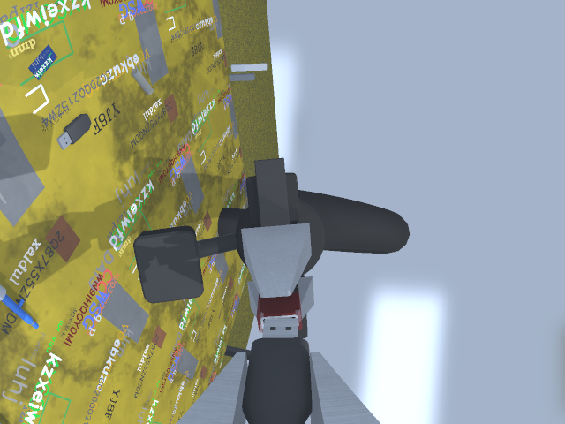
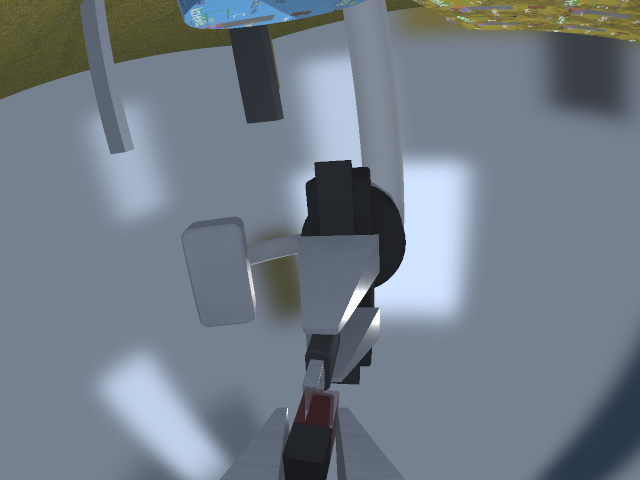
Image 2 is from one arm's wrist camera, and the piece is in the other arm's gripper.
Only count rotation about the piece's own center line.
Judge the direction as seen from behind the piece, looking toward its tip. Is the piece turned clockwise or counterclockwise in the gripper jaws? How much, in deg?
counterclockwise, 3°
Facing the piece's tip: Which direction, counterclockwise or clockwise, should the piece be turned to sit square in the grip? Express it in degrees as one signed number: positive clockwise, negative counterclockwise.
-3
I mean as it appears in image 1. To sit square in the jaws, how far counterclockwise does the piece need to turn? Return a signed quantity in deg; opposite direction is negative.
-3
